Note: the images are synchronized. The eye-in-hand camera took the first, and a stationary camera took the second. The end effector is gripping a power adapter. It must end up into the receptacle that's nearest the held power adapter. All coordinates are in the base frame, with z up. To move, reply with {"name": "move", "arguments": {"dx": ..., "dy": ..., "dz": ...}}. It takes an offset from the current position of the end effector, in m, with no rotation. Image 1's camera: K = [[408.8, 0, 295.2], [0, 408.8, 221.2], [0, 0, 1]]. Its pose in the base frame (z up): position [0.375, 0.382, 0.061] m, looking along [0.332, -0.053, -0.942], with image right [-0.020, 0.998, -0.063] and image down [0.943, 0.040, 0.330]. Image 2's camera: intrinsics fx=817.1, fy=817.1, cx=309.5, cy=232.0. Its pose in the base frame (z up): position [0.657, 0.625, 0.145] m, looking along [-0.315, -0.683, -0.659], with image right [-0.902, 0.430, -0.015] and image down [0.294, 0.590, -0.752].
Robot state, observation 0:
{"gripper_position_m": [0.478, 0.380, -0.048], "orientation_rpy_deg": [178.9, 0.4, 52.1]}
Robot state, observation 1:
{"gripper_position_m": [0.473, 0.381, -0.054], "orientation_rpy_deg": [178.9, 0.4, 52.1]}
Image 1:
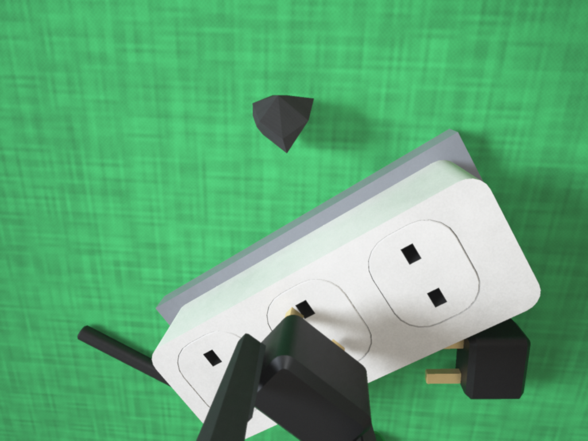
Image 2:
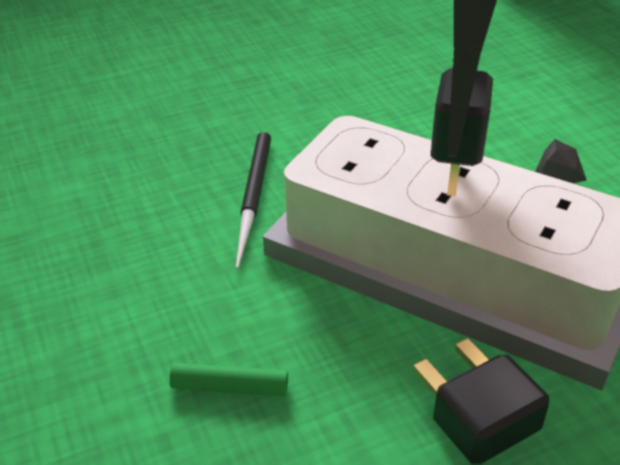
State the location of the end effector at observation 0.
[0.478, 0.380, -0.048]
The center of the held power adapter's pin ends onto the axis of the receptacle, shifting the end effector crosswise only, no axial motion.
{"name": "move", "arguments": {"dx": 0.001, "dy": 0.002, "dz": 0.000}}
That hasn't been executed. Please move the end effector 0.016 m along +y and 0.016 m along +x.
{"name": "move", "arguments": {"dx": 0.016, "dy": 0.016, "dz": 0.000}}
